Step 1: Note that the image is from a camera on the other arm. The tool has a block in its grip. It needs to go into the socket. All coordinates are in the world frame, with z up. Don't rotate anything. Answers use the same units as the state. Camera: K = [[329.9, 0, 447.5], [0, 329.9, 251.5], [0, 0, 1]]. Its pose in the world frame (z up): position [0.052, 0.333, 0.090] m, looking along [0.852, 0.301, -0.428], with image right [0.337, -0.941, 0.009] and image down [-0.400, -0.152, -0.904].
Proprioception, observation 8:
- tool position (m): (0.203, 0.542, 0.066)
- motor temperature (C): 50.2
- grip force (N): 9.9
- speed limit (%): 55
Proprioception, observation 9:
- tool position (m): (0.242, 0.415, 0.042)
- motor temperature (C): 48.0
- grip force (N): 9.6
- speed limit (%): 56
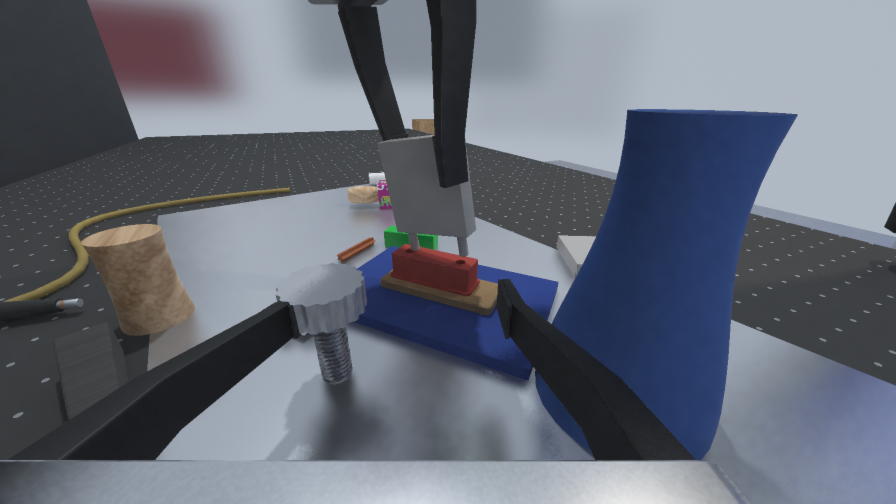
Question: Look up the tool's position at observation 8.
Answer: (0.203, 0.542, 0.066)
